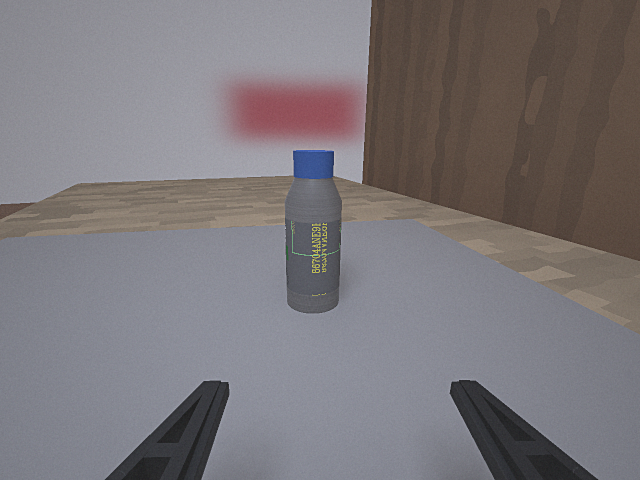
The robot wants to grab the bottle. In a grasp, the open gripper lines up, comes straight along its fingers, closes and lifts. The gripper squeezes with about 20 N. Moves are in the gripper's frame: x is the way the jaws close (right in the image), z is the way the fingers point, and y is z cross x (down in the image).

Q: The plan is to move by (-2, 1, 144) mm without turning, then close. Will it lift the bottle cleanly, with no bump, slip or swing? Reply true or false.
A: true

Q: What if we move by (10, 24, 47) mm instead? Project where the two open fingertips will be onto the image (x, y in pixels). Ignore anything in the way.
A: (281, 353) and (424, 353)

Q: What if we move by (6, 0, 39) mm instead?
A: (266, 318) and (426, 318)

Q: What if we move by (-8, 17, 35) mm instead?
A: (234, 356) and (392, 356)

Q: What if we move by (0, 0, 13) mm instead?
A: (238, 359) and (435, 359)

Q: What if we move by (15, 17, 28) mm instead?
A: (286, 369) and (452, 369)

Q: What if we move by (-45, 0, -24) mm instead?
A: (9, 464) and (302, 462)
